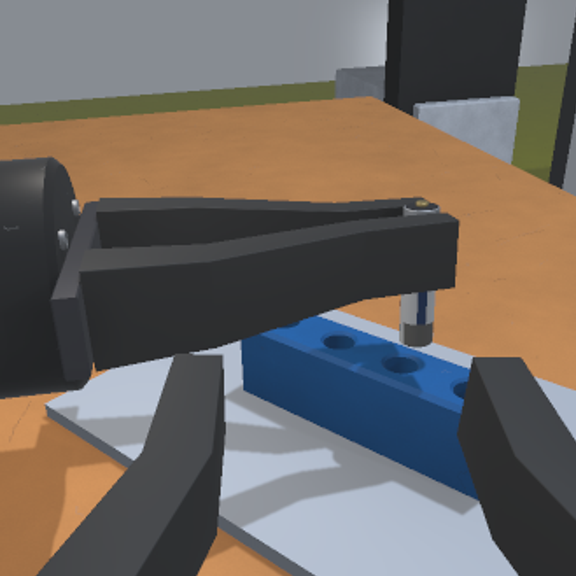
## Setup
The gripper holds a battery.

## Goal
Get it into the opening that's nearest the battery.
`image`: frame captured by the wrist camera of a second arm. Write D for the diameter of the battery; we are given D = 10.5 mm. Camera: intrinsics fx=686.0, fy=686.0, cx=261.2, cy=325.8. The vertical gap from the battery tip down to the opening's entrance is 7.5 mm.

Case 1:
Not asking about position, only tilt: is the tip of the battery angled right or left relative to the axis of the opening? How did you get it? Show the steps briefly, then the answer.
Tip at [415, 341]
30 mm back along its center line: [419, 251]
If it were straight, that would be at [422, 254]
The difference has a component of 2.9 px left
At about 3.4 px/mm, that's 2.9 / 3.4 = 0.9 mm
Its top leans asin(0.9 / 30) = 2° that way, so its tip points right
Final answer: right
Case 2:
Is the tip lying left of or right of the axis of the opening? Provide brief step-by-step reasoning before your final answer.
Tip at [415, 341], opening at [401, 362]
Gap along the axis ≈ 7.5 mm
Pushed straight in, it lands at [414, 361]
Its miss has a component of 12.7 px right
Scale that way ≈ 3.15 px/mm
Offset = 12.7 / 3.15 = 4.0 mm
Final answer: right
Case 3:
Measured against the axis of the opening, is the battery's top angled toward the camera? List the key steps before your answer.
Tip at [415, 341]
30 mm back along its center line: [419, 251]
If it were straight, that would be at [422, 254]
The difference has a component of 2.8 px away from the camera
At about 1.26 px/mm, that's 2.8 / 1.26 = 2.2 mm
Its top leans asin(2.2 / 30) = 4° that way, so its tip points toward the camera
Final answer: no
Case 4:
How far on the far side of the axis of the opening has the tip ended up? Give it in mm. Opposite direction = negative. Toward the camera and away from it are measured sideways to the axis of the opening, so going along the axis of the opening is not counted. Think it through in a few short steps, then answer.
Tip at [415, 341], opening at [401, 362]
Gap along the axis ≈ 7.5 mm
Pushed straight in, it lands at [414, 361]
Its miss has a component of 2.8 px away from the camera
Scale that way ≈ 1.59 px/mm
Offset = 2.8 / 1.59 = 1.8 mm
Final answer: 1.8
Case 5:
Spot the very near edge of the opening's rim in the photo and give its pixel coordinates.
[400, 371]
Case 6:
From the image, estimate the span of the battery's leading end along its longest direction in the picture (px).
32 px
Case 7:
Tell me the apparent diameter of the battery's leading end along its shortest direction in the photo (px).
13 px
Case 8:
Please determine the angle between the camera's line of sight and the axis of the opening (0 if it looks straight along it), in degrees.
59°
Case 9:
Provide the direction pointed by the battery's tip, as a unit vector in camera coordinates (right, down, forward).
[0.05, 0.91, 0.40]
